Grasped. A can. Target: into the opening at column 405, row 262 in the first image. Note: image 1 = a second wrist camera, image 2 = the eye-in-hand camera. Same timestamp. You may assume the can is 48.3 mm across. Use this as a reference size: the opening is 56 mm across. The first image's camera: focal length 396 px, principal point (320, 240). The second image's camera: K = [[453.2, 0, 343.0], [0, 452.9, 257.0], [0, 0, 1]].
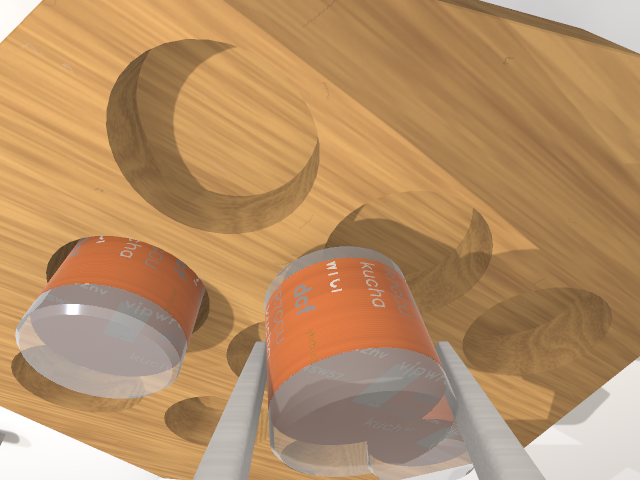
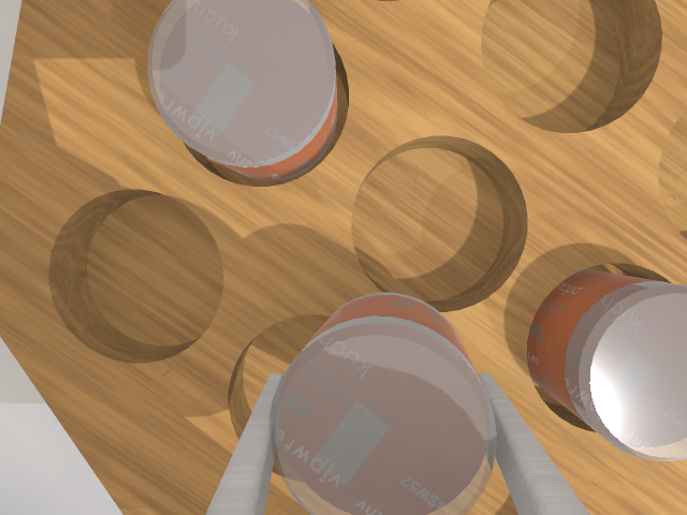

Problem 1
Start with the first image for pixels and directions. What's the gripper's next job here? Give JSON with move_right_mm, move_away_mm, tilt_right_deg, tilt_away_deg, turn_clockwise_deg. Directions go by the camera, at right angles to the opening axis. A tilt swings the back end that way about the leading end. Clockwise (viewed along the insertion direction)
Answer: {"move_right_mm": 25.1, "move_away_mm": -7.7, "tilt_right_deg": -8, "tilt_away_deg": -1, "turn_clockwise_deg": 0}
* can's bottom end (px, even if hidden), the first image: (335, 296)
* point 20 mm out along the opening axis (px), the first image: (417, 308)
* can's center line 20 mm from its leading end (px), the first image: (346, 344)
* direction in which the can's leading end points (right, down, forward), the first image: [-0.13, -0.63, 0.77]
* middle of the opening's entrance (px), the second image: (314, 399)
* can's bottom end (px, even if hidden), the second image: (387, 367)
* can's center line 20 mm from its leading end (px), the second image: (384, 390)
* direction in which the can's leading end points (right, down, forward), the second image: [0.13, -0.07, 0.99]
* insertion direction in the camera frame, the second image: [0.00, -0.06, 1.00]
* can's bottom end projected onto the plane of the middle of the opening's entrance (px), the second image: (386, 363)
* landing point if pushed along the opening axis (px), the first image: (334, 287)
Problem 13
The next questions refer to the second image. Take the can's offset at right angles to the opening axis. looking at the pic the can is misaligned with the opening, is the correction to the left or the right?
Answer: to the left
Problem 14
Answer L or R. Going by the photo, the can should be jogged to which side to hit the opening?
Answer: L
